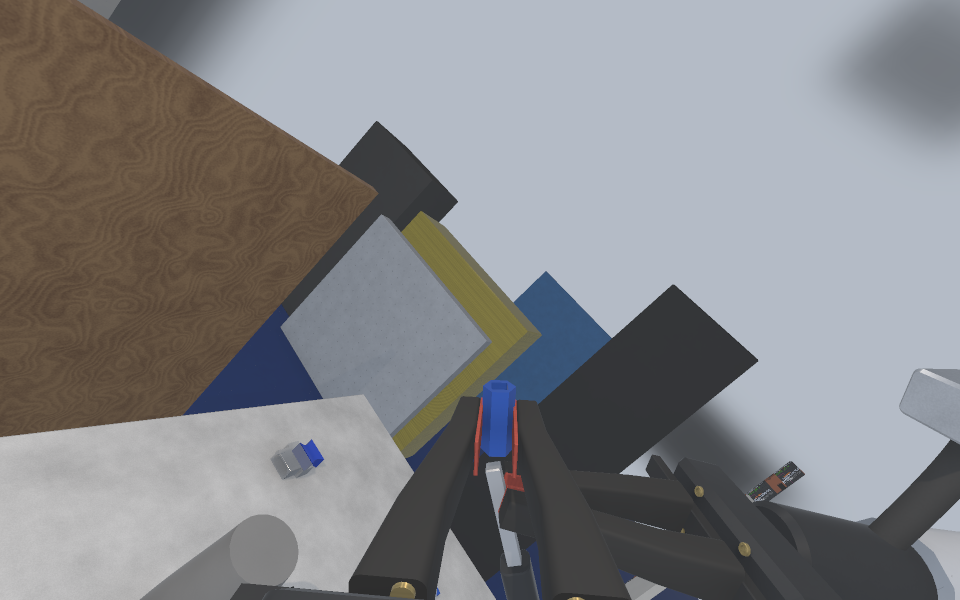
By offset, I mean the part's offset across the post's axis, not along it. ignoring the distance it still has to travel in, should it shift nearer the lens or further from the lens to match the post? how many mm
nearer the lens, 1.4 mm
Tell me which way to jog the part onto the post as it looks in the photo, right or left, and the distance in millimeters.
Left, 3.2 millimeters
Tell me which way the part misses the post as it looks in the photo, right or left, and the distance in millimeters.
Right, 3.2 millimeters
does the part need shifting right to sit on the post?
no
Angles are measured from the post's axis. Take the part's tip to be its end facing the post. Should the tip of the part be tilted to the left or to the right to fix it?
The tip should be tilted to the right.
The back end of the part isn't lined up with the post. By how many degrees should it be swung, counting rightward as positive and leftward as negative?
-14°
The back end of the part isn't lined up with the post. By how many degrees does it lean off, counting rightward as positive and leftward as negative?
+14°
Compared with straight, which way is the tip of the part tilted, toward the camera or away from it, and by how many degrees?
Away from the camera, 2°
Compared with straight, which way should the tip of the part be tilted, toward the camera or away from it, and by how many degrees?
Toward the camera, 2°
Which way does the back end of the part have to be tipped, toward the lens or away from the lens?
Away from the lens
